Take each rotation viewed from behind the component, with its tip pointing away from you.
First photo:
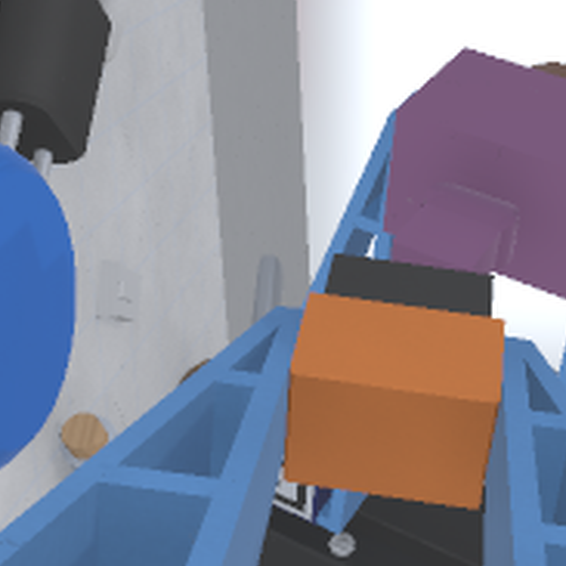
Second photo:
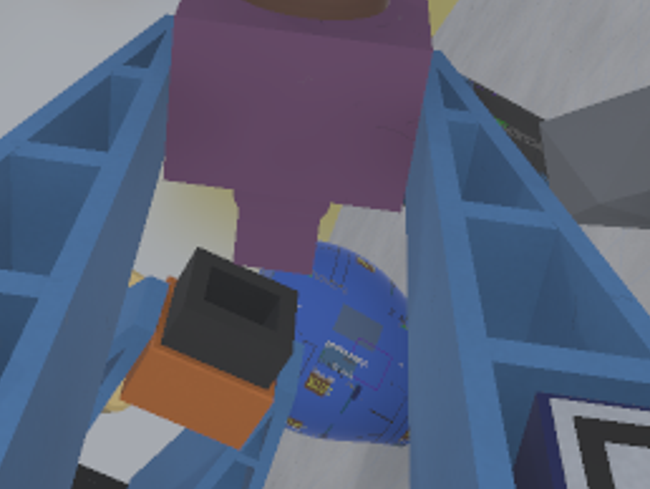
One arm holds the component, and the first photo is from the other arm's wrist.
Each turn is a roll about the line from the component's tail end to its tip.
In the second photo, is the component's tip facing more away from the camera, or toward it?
Away
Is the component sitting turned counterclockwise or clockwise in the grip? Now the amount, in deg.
0.0°
